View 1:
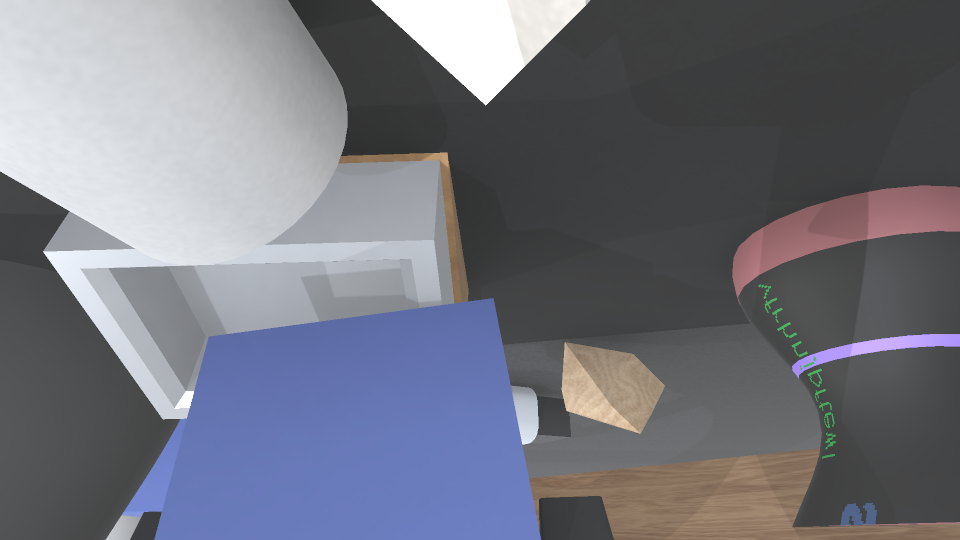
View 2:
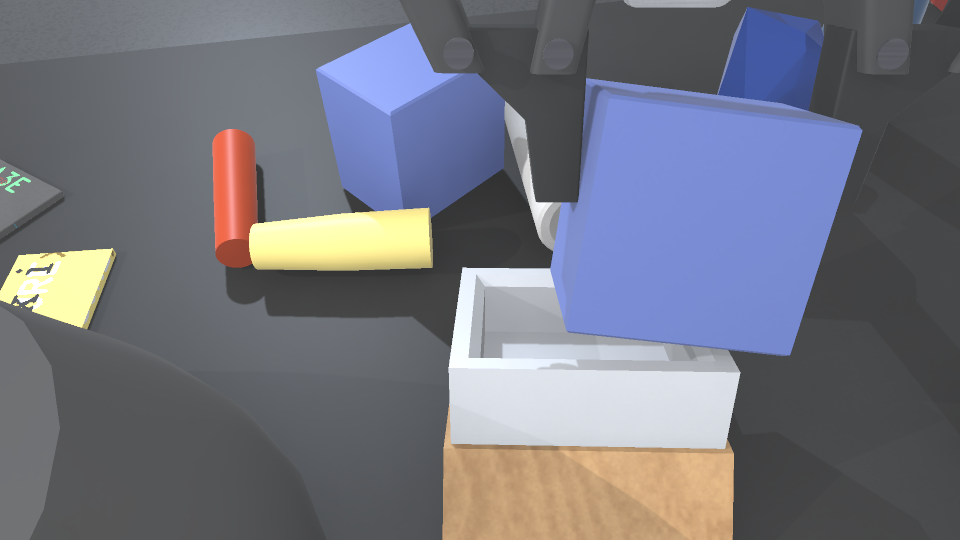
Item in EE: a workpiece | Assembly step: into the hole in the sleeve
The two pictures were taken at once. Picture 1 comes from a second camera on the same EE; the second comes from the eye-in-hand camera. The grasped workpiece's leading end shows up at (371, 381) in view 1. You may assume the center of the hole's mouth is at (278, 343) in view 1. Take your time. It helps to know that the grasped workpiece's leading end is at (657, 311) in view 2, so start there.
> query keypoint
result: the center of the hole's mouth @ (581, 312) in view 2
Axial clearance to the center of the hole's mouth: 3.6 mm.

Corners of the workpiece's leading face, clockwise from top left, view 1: (215, 335), (489, 298), (499, 419), (271, 452)
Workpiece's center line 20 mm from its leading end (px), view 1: (370, 502)
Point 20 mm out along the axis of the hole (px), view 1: (244, 467)
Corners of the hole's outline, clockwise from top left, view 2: (484, 278), (665, 280), (701, 355), (480, 351)
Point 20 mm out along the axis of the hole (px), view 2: (588, 218)
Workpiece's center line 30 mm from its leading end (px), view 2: (694, 153)
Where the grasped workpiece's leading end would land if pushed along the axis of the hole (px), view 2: (655, 327)
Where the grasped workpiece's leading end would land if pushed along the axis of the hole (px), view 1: (374, 362)

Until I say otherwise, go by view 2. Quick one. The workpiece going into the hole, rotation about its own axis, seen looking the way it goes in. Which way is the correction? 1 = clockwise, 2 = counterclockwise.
1

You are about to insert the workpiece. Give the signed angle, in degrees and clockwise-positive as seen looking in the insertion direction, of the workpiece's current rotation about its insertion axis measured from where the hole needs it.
-1.6°

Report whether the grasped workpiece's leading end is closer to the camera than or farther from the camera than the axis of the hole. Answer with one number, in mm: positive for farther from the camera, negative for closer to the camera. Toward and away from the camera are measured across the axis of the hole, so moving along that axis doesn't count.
-3

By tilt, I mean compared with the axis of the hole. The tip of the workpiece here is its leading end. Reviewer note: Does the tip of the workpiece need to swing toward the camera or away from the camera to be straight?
The tip needs to swing 6.4° away from the camera.

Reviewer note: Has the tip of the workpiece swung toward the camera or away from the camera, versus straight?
The tip has swung 6.4° toward the camera.

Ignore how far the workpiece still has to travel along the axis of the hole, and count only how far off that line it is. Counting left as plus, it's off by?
-14 mm

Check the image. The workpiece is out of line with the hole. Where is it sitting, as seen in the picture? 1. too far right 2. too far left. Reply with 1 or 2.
1

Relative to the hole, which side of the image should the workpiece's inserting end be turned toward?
Right

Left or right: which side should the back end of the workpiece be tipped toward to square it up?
Left

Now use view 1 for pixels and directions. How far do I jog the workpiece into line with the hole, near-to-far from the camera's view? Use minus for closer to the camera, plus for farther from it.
-1 mm

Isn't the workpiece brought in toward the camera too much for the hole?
No
